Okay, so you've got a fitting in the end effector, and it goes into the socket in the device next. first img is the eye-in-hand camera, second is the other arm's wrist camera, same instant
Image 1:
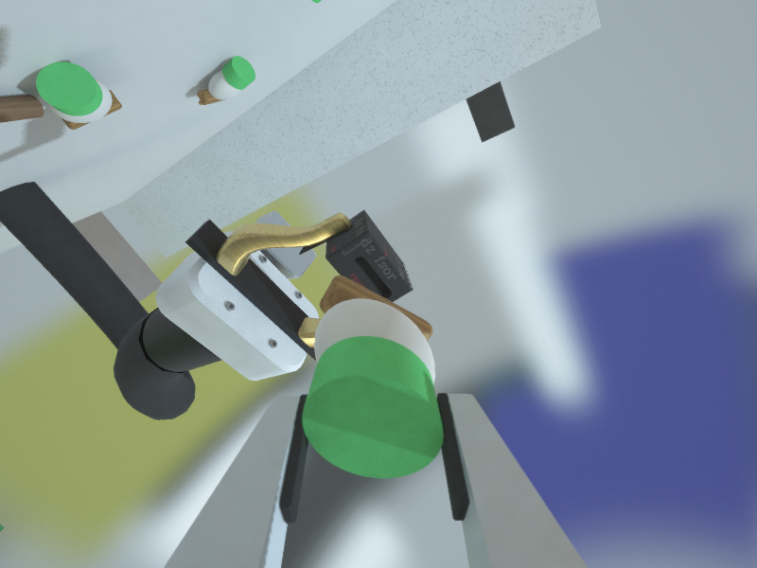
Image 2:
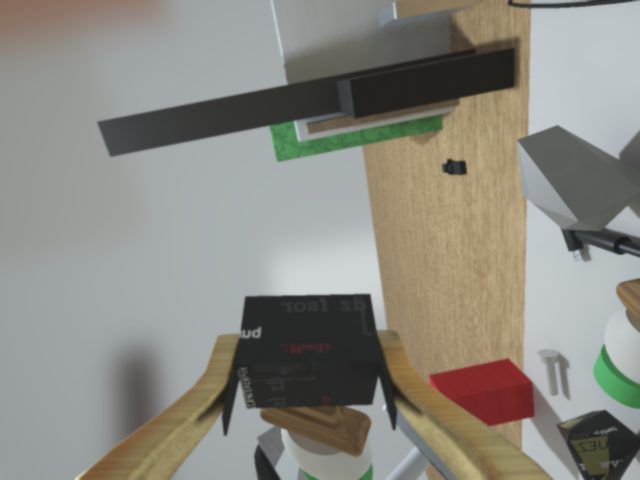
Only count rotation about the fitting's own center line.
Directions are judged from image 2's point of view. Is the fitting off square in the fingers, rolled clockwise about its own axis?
No

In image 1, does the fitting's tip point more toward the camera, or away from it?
Away

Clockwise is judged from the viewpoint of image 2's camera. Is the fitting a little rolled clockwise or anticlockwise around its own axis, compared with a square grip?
Anticlockwise
